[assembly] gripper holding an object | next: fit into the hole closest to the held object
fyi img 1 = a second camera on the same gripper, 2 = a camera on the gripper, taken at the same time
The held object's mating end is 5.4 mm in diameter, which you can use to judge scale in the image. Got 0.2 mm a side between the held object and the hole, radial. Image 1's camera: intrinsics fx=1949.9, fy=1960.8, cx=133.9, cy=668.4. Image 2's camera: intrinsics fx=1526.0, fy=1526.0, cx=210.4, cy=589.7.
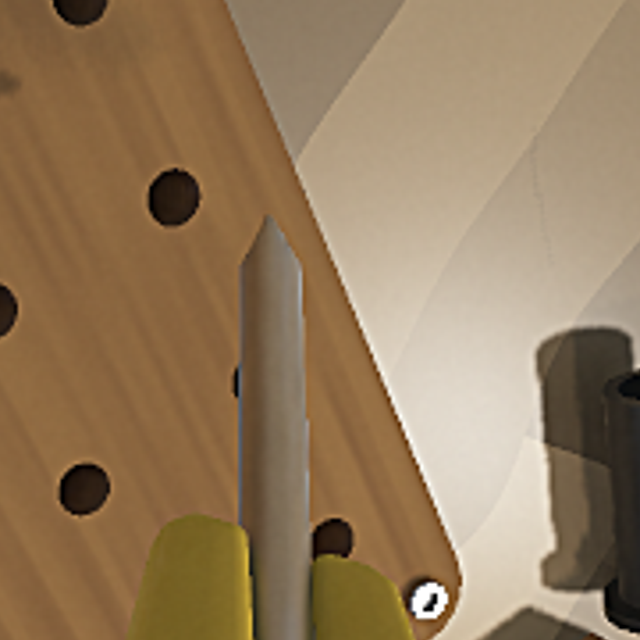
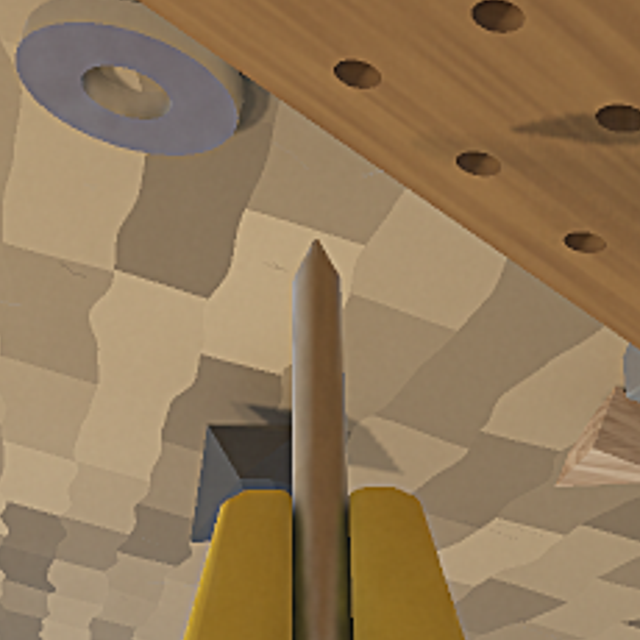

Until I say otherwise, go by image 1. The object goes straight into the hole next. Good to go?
Not yet. Swing the object's tail end 31 degrees toward the top of the picture and 12 degrees further from the camera, pivoting on its leading end. Move the object 1.8 mm toward the bottom of the picture. Then push it straight in.
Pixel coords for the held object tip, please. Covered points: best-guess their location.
(269, 219)
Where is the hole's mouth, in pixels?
(173, 198)
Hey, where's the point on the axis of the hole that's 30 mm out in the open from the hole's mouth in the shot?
(308, 259)
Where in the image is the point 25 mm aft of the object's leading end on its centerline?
(272, 398)
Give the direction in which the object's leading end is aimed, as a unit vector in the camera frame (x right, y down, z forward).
[0.04, -0.73, 0.68]
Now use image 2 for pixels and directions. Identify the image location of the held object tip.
(316, 242)
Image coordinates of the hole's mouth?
(357, 74)
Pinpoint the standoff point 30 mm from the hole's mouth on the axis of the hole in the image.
(296, 309)
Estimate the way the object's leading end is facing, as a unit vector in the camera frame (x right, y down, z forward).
[0.04, -0.73, 0.68]
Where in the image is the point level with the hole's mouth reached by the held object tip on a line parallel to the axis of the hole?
(357, 83)
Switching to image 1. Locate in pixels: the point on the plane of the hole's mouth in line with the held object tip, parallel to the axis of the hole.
(179, 180)
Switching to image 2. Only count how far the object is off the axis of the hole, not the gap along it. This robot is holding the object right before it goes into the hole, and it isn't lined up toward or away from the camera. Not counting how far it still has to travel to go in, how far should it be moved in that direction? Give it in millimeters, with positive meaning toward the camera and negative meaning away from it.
+1.8 mm
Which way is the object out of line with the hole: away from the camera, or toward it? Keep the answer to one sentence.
It is out of line away from the camera.
